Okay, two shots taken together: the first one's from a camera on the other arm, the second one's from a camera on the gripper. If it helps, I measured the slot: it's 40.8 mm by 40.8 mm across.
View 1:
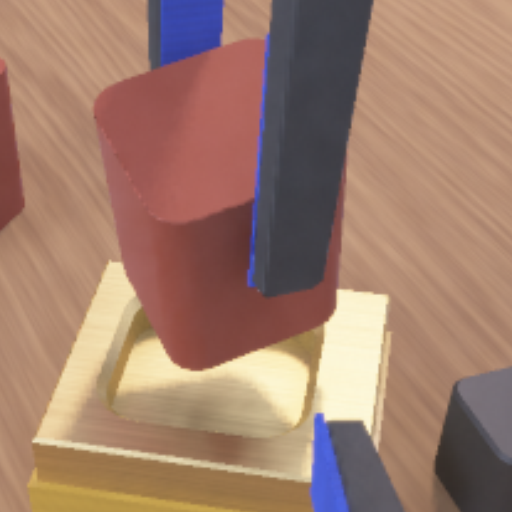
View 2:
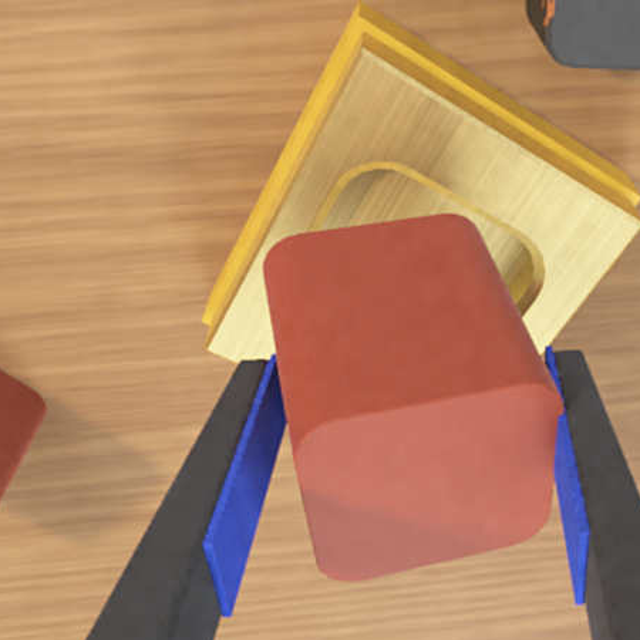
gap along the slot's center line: 14.0 mm
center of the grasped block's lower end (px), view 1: (228,283)
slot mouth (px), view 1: (213,356)
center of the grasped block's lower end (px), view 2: (379,311)
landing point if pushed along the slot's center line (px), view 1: (226,336)
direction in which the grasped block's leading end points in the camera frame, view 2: [-0.28, -0.69, 0.66]
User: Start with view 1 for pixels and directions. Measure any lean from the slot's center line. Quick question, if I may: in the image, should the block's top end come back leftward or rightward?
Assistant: It should come back 3.8° rightward.
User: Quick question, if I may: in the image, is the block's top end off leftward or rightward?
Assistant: It is off 3.8° leftward.
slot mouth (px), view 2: (407,296)
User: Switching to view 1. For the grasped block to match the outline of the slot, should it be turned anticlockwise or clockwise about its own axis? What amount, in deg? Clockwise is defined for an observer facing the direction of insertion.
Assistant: 33.6° clockwise
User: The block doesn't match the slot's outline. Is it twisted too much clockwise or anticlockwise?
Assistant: anticlockwise
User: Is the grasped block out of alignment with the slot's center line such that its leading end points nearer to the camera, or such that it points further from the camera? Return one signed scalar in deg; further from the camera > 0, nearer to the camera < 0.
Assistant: 13.0
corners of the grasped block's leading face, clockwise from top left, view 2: (255,238), (481,207), (478,369), (290,403)
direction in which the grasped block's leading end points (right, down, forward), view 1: [0.06, 0.48, 0.88]
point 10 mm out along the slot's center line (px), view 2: (409,323)
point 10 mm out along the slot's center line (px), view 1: (214,318)
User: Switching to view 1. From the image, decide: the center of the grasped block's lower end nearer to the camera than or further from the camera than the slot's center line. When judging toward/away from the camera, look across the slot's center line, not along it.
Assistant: further
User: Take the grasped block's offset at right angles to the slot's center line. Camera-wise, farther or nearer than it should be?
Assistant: Farther
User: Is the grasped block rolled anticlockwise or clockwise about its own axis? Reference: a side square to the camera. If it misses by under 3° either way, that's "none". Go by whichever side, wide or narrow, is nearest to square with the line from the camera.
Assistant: anticlockwise
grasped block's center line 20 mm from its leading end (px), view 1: (223,214)
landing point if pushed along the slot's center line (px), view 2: (379,274)
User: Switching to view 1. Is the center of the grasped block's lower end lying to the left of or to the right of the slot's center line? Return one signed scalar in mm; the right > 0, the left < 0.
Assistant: 2.6
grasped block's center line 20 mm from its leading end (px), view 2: (403,388)
